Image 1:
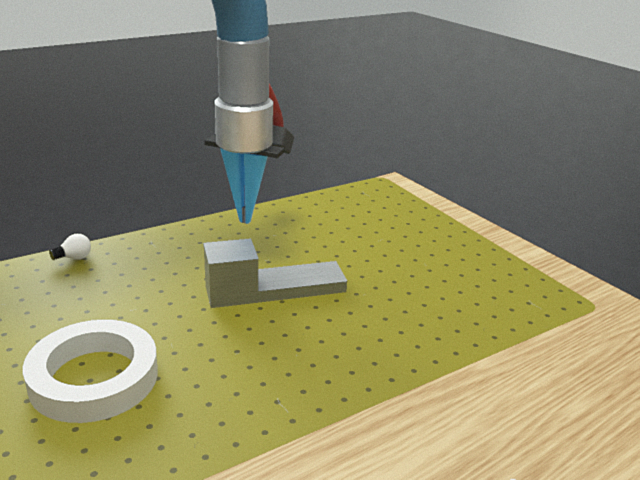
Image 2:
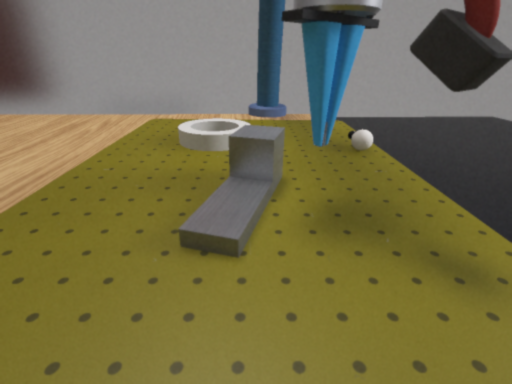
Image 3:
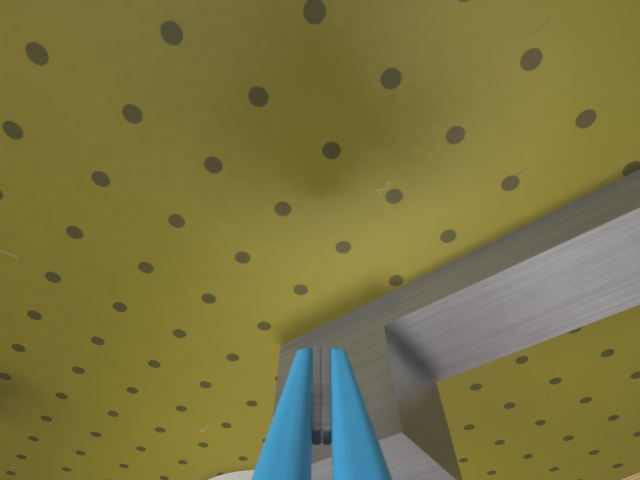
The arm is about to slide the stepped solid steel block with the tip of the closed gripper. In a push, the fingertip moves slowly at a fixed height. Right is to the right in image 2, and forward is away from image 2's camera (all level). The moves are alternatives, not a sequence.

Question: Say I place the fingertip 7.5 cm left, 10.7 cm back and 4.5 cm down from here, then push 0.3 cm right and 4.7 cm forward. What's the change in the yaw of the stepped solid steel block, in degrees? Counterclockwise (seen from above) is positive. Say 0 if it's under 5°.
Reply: 0

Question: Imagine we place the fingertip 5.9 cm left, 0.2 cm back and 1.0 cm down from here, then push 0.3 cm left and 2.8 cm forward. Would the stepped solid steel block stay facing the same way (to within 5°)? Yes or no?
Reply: Yes

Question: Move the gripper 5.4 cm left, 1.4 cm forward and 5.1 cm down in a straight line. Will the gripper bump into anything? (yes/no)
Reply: yes
